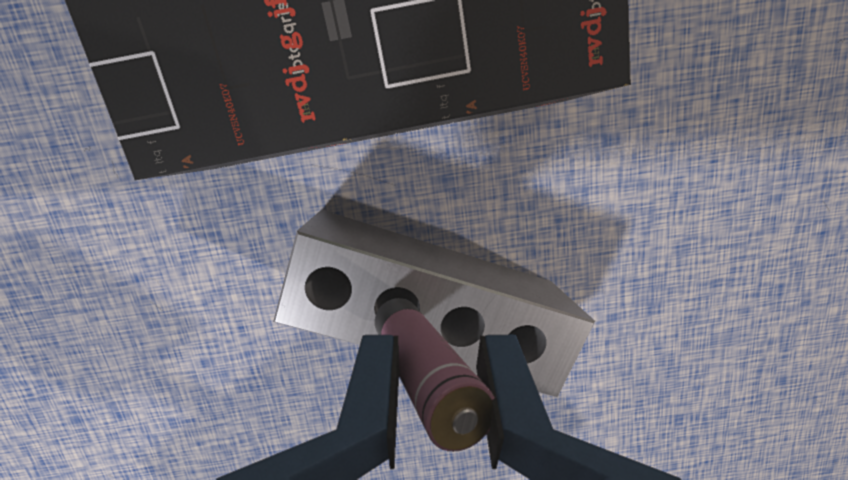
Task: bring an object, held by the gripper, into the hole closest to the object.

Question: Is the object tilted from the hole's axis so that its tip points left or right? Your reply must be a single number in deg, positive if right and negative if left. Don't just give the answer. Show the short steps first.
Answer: Tip at (396,319)
50 mm back along its center line: (463,418)
If it were straight, that would be at (395,445)
The difference has a component of 67.7 px right
At about 5.4 px/mm, that's 67.7 / 5.4 = 12.5 mm
Its tail end leans asin(12.5 / 50) = 14° that way, so its tip points left
Answer: -14
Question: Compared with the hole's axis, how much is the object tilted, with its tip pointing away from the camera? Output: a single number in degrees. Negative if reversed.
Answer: 5
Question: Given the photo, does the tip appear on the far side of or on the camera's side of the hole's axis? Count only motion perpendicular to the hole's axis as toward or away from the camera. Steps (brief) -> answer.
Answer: Tip at (396,319), hole at (397,308)
Gap along the axis ≈ 5.6 mm
Pushed straight in, it lands at (396,311)
Its miss has a component of 3.4 px away from the camera
Scale that way ≈ 2.81 px/mm
Offset = 3.4 / 2.81 = 1.2 mm
Answer: far side
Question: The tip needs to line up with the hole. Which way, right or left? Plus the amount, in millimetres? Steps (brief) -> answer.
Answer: Tip at (396,319), hole at (397,308)
Gap along the axis ≈ 5.6 mm
Pushed straight in, it lands at (396,311)
Its miss has a component of 0.3 px left
Scale that way ≈ 3.07 px/mm
Offset = 0.3 / 3.07 = 0.1 mm
Answer: right, 0.1 mm
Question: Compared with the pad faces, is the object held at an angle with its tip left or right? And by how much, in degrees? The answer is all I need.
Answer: left, 18 degrees
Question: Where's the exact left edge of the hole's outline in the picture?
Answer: (374,308)
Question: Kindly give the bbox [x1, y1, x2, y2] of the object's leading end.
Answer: [374, 297, 418, 341]
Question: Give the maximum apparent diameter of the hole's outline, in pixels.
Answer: 46 px
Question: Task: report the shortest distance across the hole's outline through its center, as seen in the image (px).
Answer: 42 px
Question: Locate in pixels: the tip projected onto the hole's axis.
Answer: (397,316)
